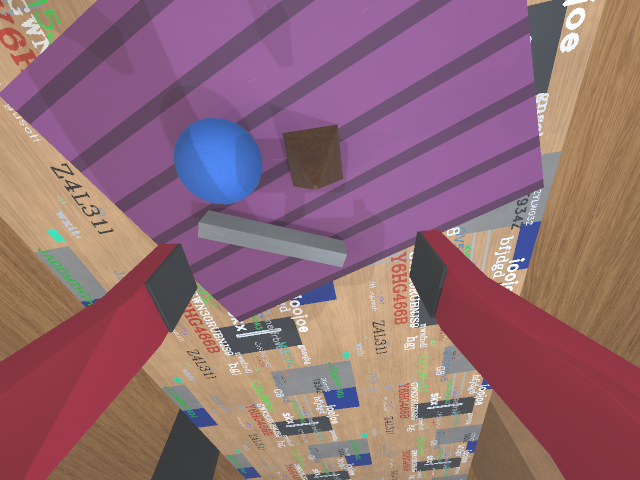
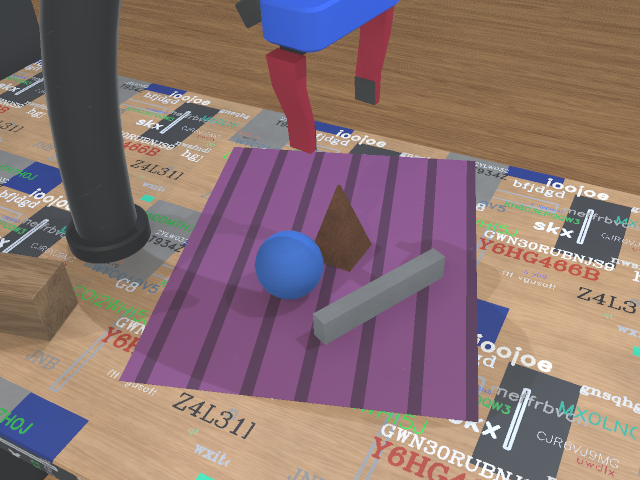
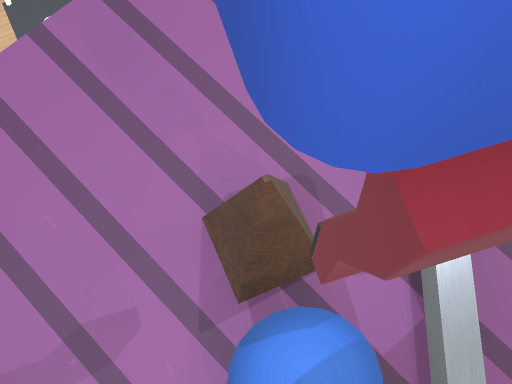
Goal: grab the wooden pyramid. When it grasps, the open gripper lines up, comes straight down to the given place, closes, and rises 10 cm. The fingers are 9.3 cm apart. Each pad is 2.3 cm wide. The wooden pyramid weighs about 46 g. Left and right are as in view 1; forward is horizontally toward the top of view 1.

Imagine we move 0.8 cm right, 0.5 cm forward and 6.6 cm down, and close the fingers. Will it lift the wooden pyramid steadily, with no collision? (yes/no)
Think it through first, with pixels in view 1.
Open fingertips: [243, 196] and [390, 188]
Their height above the table: 9.5 cm
Way in: clear.
Between the pads: nothing. They close 1.0 cm short of it.
Answer: no
